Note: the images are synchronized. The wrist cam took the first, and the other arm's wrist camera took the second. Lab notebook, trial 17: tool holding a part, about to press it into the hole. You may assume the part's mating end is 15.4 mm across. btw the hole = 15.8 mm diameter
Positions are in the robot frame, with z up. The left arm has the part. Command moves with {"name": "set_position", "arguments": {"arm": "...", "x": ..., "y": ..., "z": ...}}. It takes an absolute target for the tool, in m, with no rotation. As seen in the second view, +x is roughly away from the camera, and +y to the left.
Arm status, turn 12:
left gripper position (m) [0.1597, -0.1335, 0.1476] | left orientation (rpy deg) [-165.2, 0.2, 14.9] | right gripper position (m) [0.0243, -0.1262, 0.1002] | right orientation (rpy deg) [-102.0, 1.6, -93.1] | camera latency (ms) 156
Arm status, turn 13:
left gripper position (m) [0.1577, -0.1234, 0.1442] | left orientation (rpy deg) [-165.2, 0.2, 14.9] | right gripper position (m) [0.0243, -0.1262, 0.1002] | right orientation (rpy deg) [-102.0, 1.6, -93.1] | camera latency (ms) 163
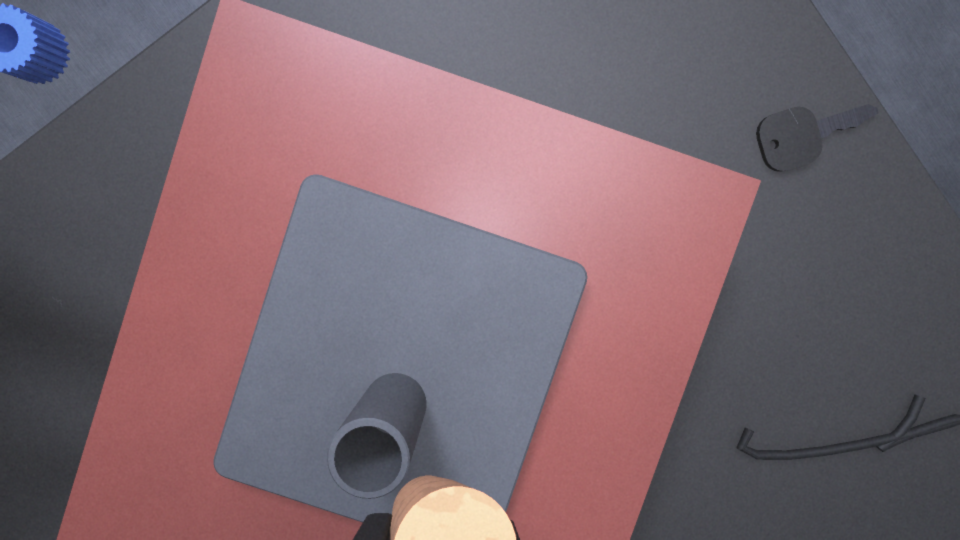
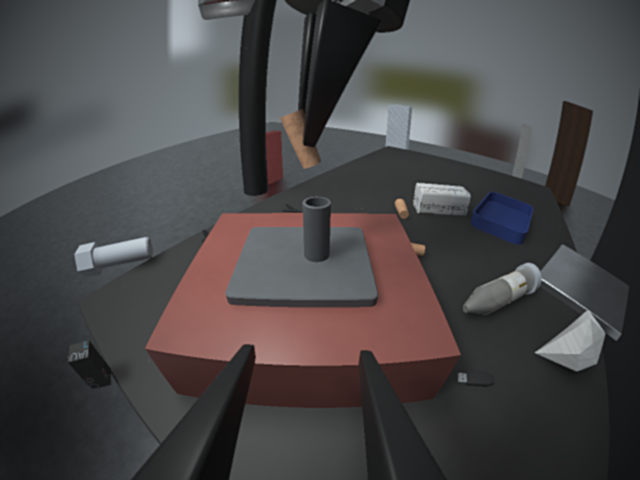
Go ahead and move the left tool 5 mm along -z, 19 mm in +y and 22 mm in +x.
{"name": "set_position", "arguments": {"arm": "left", "x": 0.1797, "y": -0.1044, "z": 0.1392}}
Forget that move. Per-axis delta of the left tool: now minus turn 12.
[-0.0020, 0.0101, -0.0034]
